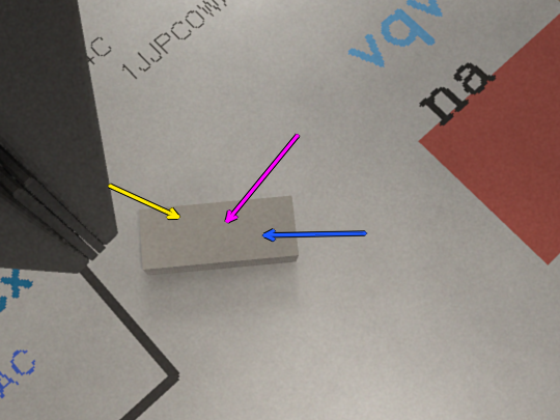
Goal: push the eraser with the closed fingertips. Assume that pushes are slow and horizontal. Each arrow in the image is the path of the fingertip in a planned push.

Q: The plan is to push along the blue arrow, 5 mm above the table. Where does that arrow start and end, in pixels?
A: From (364, 233) to (265, 235)

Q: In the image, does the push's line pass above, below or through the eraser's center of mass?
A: Through it

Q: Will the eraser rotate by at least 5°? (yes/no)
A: no
